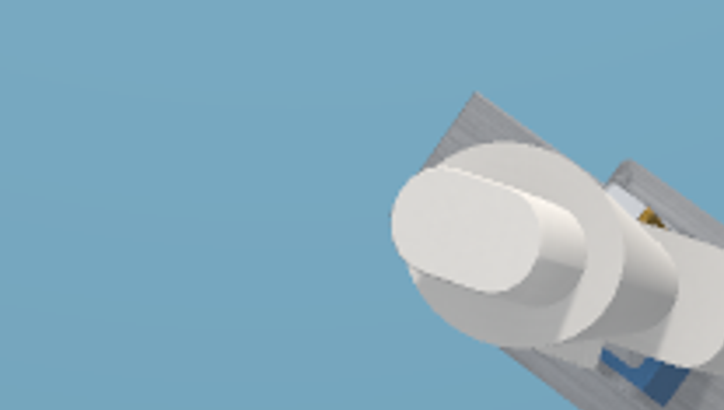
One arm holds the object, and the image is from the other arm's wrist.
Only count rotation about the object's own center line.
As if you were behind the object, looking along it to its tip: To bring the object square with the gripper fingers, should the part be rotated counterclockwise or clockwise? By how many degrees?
Counterclockwise, 17°
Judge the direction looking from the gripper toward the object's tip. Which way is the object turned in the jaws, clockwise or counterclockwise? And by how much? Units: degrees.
Clockwise, 17°
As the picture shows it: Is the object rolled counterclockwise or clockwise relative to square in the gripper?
Counterclockwise
